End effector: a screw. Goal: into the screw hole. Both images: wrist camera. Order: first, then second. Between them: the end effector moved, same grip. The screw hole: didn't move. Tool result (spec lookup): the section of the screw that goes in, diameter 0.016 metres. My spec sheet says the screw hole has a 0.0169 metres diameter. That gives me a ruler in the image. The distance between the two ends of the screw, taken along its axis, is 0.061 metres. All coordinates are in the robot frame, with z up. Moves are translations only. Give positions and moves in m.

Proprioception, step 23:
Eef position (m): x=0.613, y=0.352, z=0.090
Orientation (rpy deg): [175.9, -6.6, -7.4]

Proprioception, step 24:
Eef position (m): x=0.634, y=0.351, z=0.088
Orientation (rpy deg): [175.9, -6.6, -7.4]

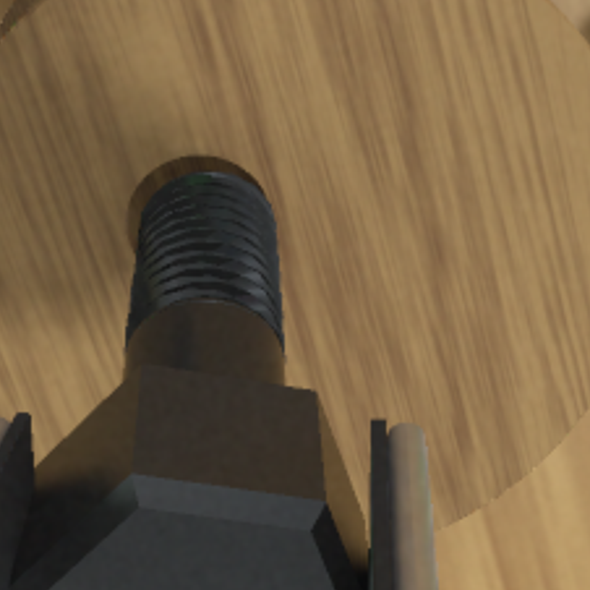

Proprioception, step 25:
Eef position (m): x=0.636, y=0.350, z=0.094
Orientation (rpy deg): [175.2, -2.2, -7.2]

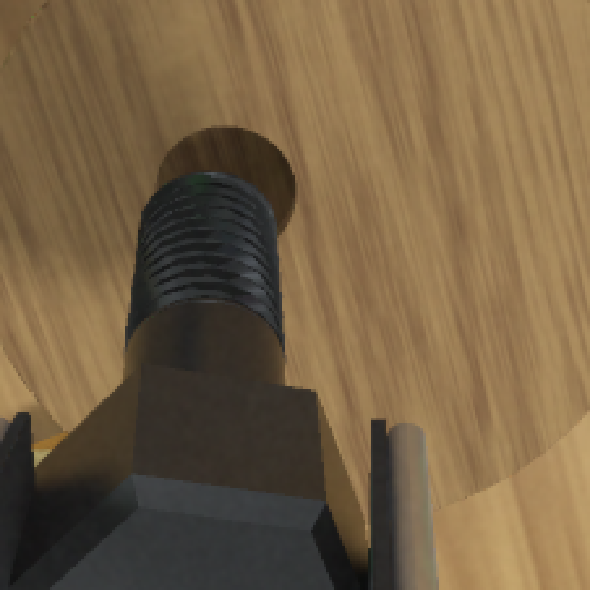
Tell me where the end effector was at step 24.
x=0.634, y=0.351, z=0.088
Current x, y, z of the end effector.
x=0.636, y=0.350, z=0.094
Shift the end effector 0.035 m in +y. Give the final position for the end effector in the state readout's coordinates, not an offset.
x=0.636, y=0.385, z=0.094
